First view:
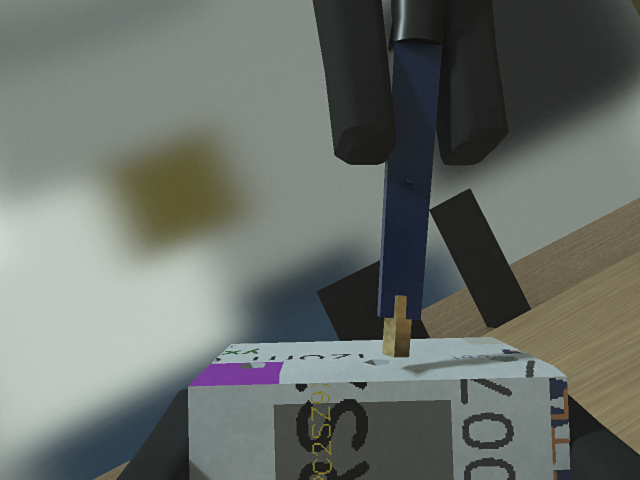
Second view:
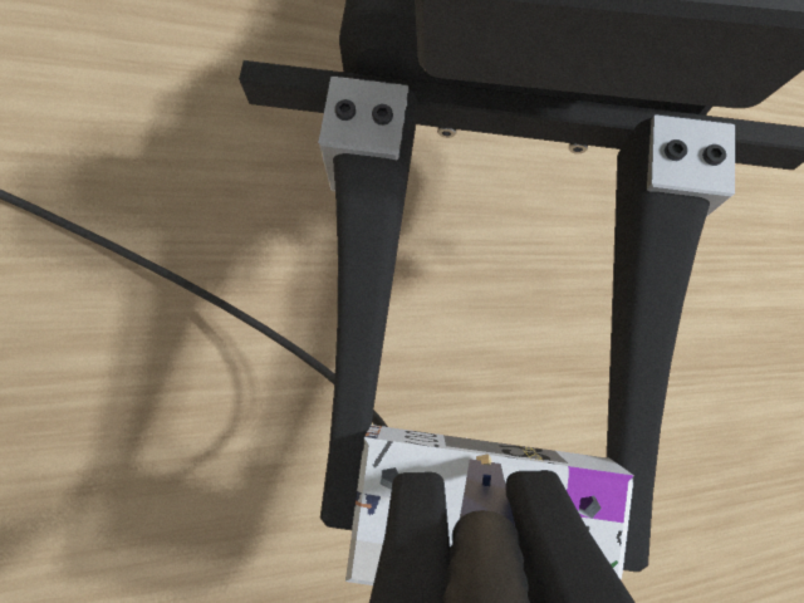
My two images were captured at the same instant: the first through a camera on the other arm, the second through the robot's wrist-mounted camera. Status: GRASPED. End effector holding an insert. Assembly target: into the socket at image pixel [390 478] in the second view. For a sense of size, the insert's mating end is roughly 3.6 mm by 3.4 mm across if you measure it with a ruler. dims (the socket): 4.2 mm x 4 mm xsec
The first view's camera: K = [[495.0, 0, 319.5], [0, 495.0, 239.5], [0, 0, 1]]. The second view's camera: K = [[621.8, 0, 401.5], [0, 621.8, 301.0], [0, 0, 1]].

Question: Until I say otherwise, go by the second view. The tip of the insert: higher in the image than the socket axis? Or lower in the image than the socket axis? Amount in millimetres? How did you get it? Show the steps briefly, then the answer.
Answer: Tip at [484, 463], socket at [390, 478]
Gap along the axis ≈ 2.0 mm
Pushed straight in, it lands at [483, 460]
Its miss has a component of 18.1 px up in the image
Scale that way ≈ 5.59 px/mm
Offset = 18.1 / 5.59 = 3.2 mm
So: 3.2 mm higher

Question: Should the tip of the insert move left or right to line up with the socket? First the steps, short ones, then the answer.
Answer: Tip at [484, 463], socket at [390, 478]
Gap along the axis ≈ 2.0 mm
Pushed straight in, it lands at [483, 460]
Its miss has a component of 92.8 px right
Scale that way ≈ 5.54 px/mm
Offset = 92.8 / 5.54 = 16.8 mm
So: Left

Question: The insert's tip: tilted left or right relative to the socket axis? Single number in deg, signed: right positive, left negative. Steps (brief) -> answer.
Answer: Tip at [484, 463]
50 mm back along its center line: [486, 568]
If it were straight, that would be at [536, 576]
The difference has a component of 50.1 px left
At about 10.33 px/mm, that's 50.1 / 10.33 = 4.8 mm
Its back end leans asin(4.8 / 50) = 6° that way, so its tip points right
So: 6

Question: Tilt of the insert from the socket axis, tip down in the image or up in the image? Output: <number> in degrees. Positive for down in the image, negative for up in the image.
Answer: 1
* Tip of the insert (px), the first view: [396, 355]
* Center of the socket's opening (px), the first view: [504, 358]
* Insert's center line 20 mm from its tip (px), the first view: [405, 204]
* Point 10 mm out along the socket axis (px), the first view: [501, 288]
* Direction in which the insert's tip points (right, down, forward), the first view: [-0.07, 1.00, -0.04]
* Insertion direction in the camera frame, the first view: [0.03, 1.00, -0.04]
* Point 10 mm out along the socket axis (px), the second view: [387, 493]
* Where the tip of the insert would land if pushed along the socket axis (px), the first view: [396, 370]
